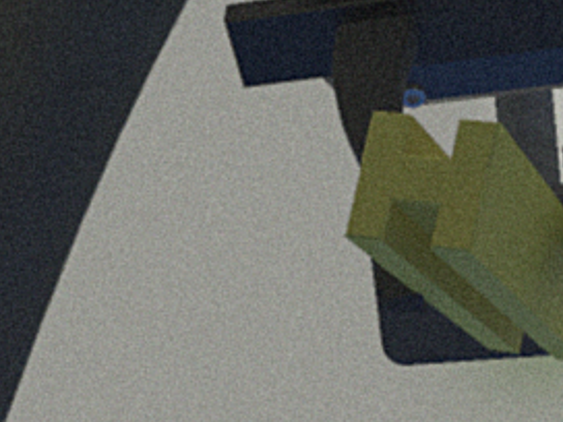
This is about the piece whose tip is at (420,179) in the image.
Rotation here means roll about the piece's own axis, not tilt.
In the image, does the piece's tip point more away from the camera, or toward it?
toward
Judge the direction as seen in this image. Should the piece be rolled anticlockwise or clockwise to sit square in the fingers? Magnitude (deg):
16° anticlockwise
